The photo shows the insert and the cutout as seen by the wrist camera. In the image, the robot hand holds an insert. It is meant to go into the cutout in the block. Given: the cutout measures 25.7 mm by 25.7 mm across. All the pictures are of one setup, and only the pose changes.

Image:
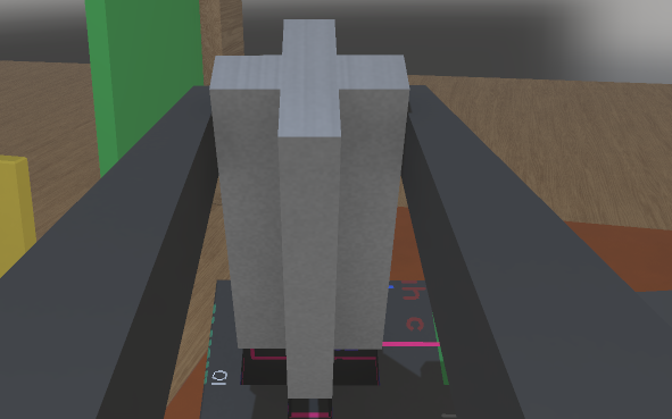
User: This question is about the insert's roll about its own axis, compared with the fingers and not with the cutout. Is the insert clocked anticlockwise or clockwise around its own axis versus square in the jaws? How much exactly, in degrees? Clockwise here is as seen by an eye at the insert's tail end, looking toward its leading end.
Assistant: 0°
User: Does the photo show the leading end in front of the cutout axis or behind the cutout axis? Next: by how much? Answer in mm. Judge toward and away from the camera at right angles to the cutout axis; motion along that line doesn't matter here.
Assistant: 0.0 mm
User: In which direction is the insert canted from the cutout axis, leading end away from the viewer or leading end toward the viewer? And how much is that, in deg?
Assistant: 0°
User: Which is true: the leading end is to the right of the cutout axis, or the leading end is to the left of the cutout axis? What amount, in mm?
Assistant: 0.0 mm
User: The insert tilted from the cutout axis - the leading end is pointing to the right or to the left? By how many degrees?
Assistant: 0°
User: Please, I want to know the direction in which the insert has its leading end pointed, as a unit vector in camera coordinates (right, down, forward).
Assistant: [0.01, 0.80, 0.60]

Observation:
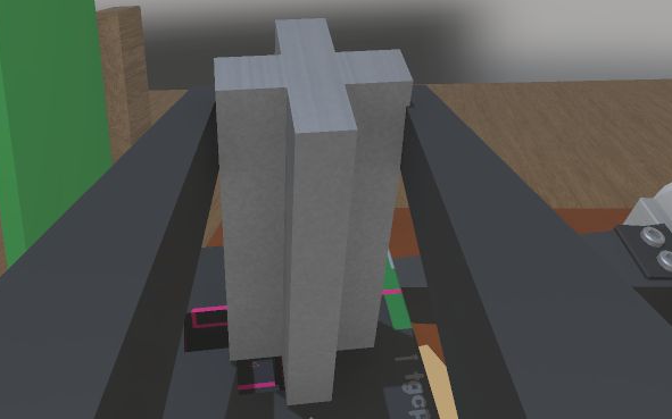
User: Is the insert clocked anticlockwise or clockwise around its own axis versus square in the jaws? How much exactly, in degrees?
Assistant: 7° anticlockwise
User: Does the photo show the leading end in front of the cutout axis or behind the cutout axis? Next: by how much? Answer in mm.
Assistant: 2.6 mm in front
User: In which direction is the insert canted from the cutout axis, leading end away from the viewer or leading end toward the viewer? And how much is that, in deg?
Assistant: 0°
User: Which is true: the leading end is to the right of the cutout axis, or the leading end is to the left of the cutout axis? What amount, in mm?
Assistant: 7.8 mm right
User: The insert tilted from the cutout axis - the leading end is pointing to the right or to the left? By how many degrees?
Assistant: 0°
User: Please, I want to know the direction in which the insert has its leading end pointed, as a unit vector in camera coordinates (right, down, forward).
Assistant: [-0.03, 0.81, 0.58]

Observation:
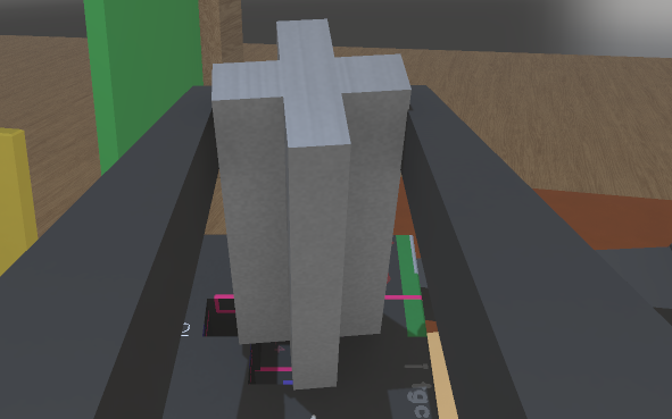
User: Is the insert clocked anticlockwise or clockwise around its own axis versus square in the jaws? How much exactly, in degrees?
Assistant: 5° anticlockwise
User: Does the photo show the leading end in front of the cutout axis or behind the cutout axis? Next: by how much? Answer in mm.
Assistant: 2.7 mm in front
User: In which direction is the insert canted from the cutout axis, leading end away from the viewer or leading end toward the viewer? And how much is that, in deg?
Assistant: 1° away
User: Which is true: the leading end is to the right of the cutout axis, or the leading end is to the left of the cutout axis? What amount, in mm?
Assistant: 6.3 mm right
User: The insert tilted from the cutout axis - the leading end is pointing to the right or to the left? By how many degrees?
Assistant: 0°
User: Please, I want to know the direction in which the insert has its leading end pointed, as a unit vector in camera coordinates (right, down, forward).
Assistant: [0.00, 0.77, 0.64]

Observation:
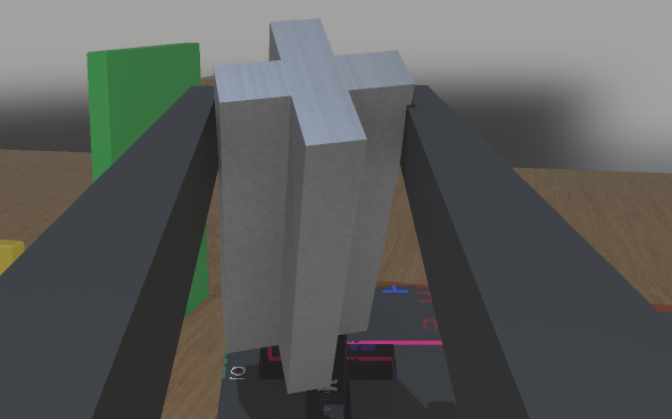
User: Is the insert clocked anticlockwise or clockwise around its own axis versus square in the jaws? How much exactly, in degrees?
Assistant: 12° anticlockwise
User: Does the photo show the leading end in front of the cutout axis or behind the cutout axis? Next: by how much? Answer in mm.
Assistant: 0.9 mm in front
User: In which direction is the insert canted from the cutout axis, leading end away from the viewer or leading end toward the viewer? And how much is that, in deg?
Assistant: 9° away
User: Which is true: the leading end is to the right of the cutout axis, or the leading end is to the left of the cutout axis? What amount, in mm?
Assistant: 6.0 mm left
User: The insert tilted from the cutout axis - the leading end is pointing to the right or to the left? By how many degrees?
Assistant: 3° left
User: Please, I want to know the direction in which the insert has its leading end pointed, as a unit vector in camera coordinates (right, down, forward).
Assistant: [-0.05, 0.78, 0.63]
